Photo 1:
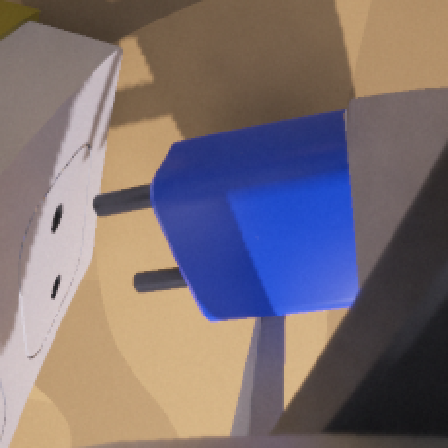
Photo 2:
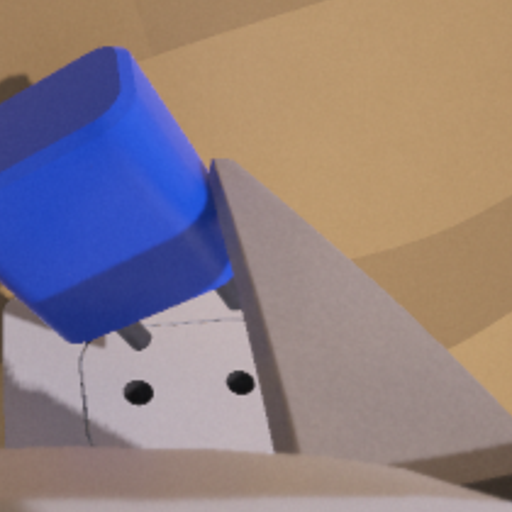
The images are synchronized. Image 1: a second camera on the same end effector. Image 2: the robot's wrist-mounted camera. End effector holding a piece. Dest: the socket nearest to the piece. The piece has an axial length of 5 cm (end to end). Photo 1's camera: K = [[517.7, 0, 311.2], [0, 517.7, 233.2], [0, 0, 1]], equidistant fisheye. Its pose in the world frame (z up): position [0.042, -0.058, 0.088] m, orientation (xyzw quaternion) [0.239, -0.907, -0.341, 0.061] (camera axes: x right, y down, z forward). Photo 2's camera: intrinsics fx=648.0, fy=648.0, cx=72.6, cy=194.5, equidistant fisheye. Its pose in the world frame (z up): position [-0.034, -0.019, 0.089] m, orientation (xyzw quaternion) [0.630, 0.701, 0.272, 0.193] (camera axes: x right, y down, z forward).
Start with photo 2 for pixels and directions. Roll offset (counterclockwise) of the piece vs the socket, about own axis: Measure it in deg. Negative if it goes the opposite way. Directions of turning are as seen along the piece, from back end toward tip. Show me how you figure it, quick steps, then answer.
Across its tip, its midline runs from (132, 345) to (250, 297)
Matched to the socket, that would run from (132, 349) to (249, 293)
So it's rolled about 4° clockwise
=> -4

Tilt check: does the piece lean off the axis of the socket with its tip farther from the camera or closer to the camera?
Farther

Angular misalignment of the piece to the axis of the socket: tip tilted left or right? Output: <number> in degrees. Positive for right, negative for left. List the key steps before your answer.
Tip at (189, 322)
30 mm back along its center line: (99, 216)
If it were straight, that would be at (215, 187)
The difference has a component of 107.4 px left
At about 6.88 px/mm, that's 107.4 / 6.88 = 15.6 mm
Its back end leans asin(15.6 / 30) = 31° that way, so its tip points right
=> 31

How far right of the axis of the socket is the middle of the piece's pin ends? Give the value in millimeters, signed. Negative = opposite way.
-2.6

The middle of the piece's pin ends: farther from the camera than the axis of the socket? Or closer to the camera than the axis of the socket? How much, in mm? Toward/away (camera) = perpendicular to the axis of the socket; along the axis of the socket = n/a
6.4 mm farther

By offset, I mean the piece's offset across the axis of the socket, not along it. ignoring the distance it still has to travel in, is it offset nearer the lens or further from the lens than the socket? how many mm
further from the lens, 6.4 mm
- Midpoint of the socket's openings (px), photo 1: (56, 255)
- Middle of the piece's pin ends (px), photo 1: (117, 246)
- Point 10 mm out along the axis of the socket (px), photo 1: (104, 271)
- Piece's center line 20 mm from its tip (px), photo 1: (211, 231)
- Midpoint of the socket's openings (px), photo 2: (190, 387)
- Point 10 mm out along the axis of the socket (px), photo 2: (198, 354)
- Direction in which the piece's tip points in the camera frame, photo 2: [0.55, 0.64, 0.54]
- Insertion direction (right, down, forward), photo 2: [0.00, 0.78, 0.63]
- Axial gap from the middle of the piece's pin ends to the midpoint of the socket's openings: 10.3 mm
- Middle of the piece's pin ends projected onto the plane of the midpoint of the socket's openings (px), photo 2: (182, 357)
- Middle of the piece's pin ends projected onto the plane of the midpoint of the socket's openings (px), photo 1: (70, 230)

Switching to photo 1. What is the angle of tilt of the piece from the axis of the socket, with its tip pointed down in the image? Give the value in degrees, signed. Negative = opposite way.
22

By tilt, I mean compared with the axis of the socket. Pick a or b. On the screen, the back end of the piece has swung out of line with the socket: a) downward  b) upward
b
